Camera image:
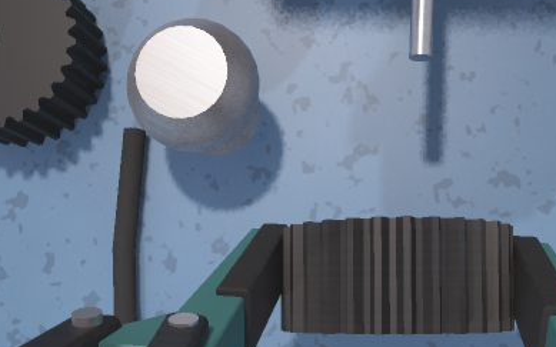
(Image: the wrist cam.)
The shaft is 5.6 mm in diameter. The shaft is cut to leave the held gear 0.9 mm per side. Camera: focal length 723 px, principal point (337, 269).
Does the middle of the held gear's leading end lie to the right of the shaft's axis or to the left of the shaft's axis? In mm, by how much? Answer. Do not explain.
4 mm left
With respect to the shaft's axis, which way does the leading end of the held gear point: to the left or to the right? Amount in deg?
3° left
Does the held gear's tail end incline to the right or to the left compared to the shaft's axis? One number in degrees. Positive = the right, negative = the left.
3
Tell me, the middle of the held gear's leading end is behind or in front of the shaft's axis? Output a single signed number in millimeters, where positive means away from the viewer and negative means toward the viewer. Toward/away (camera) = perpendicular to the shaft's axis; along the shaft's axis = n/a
-10
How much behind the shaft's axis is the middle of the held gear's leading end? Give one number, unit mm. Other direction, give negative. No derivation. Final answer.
-10
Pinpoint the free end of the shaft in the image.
(420, 57)
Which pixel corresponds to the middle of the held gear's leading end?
(395, 230)
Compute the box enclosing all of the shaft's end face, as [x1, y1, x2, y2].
[409, 53, 432, 61]
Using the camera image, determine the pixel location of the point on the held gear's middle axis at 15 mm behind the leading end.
(396, 296)
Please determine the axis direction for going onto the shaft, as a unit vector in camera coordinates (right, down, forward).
[0.04, -1.00, 0.04]
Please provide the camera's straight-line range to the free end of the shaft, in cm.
18.3 cm
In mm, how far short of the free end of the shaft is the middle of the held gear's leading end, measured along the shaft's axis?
43 mm
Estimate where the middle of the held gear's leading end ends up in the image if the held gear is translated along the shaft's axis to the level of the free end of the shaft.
(402, 42)
